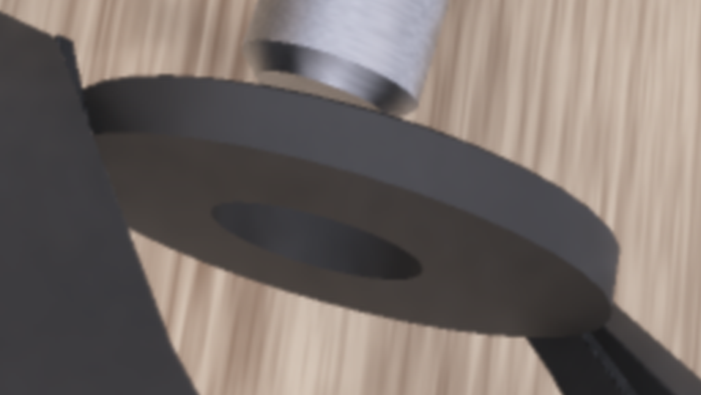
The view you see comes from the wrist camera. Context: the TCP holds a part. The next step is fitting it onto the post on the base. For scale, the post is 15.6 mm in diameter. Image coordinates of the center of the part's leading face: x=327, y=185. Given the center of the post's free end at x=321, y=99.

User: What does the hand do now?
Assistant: Tilt the part's rear end 4.4 deg left and 4.8 deg away from the camera, pivoting on its leading end. Move the part 3 mm left and 6 mm away from the camera. Then push it straight on.
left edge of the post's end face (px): x=256, y=76
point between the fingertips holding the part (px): x=286, y=165
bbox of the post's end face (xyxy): [256, 71, 387, 126]
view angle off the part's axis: 74.6 deg
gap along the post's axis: 8 mm
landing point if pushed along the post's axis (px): x=356, y=93
